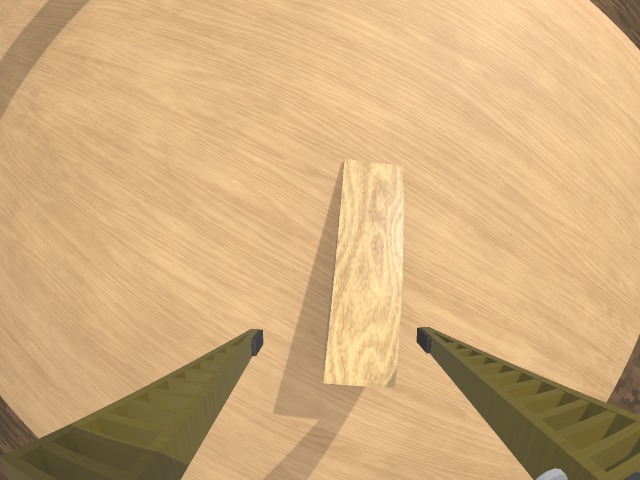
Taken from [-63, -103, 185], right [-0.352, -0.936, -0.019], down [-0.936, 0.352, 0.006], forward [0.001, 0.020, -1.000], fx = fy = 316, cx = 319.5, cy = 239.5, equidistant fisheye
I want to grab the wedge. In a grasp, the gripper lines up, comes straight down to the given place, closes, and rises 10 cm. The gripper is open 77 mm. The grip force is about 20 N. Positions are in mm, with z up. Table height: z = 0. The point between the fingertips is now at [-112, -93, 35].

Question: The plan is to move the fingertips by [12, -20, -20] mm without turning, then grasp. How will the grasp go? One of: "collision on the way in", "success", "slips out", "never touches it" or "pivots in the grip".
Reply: success

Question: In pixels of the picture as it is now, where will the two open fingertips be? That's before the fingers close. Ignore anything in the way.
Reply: [294, 294] and [431, 292]

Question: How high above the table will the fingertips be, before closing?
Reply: 15 mm

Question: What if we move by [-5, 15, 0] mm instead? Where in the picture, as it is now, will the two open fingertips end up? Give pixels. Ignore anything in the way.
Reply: [241, 353] and [392, 354]
